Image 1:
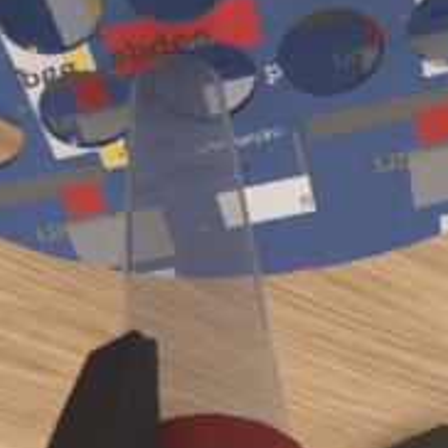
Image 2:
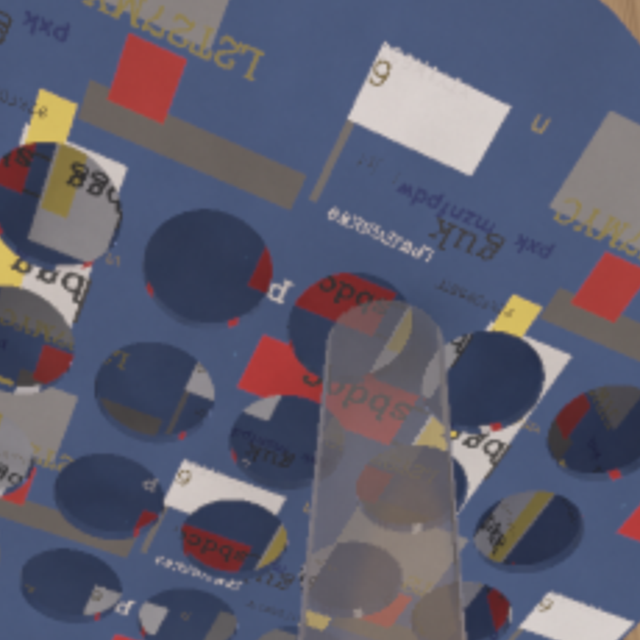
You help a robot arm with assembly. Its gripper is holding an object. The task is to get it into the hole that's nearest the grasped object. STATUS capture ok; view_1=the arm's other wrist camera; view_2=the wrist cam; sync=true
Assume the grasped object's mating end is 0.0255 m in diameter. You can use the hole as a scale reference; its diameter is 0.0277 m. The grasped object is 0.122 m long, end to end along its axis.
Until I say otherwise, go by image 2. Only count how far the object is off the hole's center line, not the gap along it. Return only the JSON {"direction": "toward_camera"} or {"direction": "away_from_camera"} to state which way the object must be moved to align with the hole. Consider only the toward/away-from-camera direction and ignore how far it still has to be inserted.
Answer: {"direction": "toward_camera"}
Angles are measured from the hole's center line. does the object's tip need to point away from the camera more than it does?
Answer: yes
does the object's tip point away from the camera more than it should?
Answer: no
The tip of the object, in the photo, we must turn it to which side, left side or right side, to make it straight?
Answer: left
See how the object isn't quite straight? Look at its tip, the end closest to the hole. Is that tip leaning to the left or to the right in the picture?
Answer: Right
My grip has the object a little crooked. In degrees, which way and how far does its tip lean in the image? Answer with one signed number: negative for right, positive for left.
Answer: -6°
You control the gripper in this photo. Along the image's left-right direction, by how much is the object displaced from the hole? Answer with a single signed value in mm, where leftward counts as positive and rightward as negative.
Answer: -7 mm
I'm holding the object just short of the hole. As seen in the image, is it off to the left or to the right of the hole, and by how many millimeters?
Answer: To the right, 7 mm
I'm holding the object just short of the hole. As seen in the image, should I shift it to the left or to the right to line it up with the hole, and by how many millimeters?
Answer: To the left, 7 mm
